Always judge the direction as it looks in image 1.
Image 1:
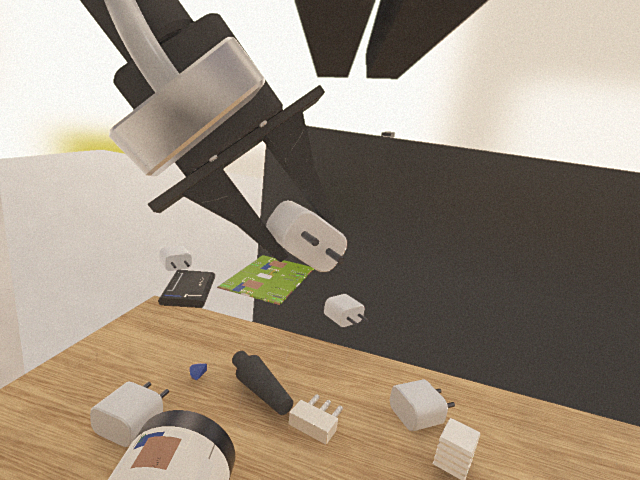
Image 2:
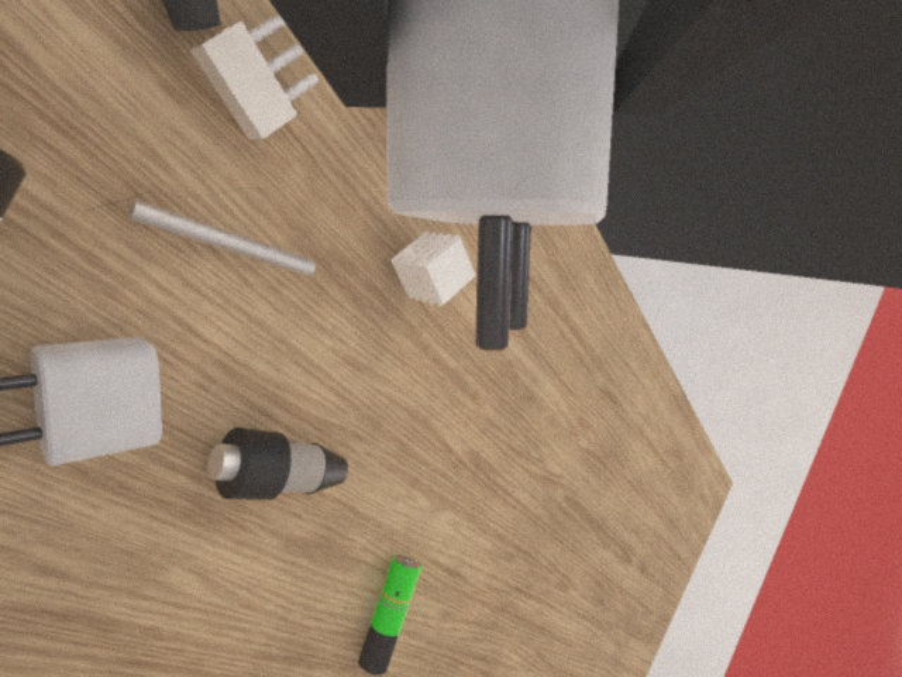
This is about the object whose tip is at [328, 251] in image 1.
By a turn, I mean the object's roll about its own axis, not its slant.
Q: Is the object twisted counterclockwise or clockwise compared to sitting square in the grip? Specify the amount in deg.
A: 19° counterclockwise
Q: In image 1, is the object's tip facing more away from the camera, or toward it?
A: toward
